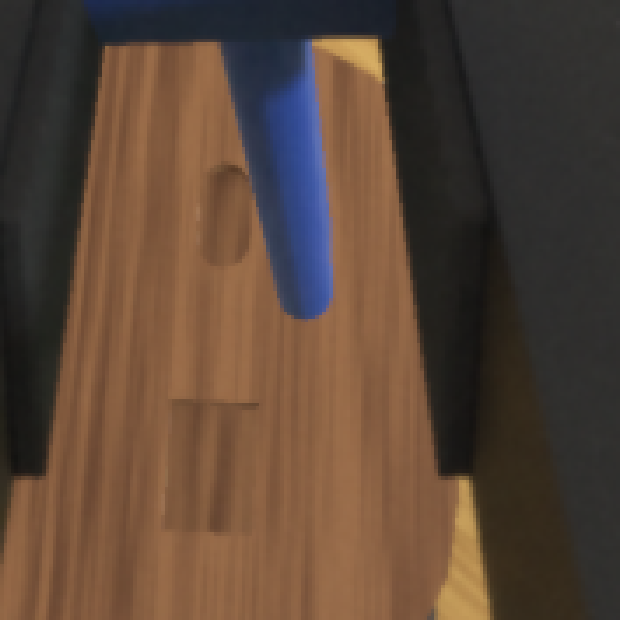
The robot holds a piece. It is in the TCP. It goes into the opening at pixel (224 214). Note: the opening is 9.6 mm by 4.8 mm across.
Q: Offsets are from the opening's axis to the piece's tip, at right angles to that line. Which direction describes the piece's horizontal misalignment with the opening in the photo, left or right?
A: Right
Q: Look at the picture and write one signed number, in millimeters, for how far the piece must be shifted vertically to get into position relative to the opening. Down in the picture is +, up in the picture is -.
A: -11.2 mm
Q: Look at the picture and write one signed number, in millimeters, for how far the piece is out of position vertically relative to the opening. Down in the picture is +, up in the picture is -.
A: +11.2 mm
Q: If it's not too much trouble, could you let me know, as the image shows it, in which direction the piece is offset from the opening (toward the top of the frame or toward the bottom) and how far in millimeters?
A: Toward the bottom of the frame, 11.2 mm
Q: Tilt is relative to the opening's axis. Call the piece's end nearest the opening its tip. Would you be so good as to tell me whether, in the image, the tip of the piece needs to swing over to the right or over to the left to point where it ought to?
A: It needs to swing 4.2° over to the left.
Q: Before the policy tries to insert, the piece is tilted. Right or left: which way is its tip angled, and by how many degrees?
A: Right, 4.2 degrees
